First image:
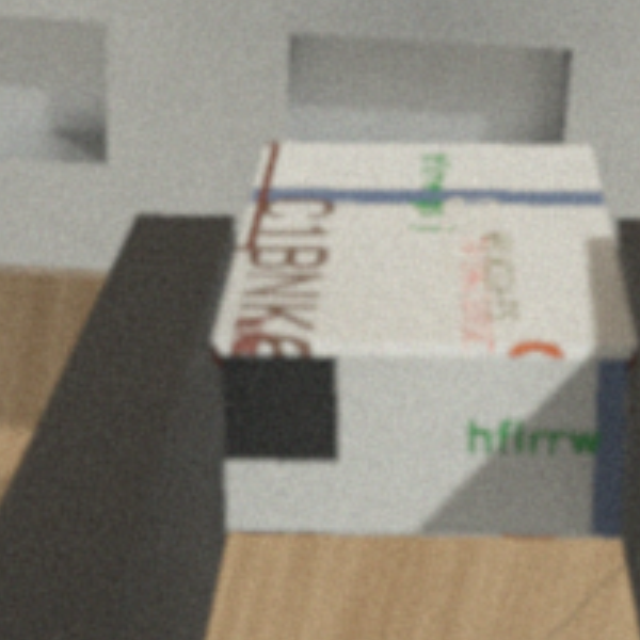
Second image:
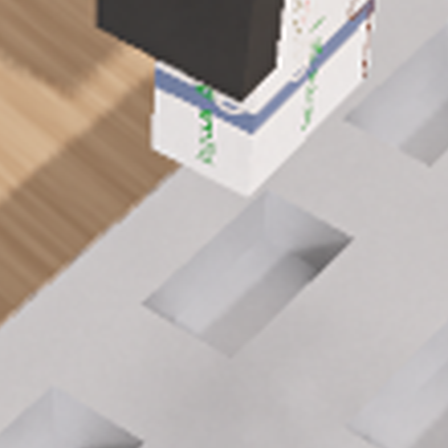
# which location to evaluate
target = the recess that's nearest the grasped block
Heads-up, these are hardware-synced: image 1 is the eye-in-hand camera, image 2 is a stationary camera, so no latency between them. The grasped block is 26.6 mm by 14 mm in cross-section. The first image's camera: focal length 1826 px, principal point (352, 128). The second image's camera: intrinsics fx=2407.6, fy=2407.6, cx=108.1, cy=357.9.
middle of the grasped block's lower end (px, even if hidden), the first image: (427, 220)
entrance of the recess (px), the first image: (426, 114)
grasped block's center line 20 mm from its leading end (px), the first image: (425, 323)
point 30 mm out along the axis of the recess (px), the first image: (424, 229)
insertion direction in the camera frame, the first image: [0.04, -0.32, 0.95]
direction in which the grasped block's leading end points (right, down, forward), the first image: [0.05, -0.33, 0.94]
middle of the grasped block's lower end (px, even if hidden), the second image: (261, 115)
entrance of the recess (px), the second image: (249, 271)
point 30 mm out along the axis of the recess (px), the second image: (261, 105)
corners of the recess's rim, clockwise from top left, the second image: (140, 304), (266, 188), (355, 238), (231, 358)
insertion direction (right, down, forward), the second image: [0.00, 0.65, 0.76]
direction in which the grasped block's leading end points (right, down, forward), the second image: [0.00, 0.66, 0.75]
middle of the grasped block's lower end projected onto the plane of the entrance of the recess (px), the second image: (249, 272)
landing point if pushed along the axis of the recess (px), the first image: (428, 111)
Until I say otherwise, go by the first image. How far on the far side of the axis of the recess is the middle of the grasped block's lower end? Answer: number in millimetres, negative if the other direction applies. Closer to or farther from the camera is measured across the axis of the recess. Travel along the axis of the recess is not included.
-0.2
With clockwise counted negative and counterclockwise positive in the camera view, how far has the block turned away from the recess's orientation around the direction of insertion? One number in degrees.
+3°
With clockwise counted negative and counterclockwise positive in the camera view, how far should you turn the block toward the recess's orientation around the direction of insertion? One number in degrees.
-3°
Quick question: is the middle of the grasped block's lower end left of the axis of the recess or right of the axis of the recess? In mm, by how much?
0.2 mm right
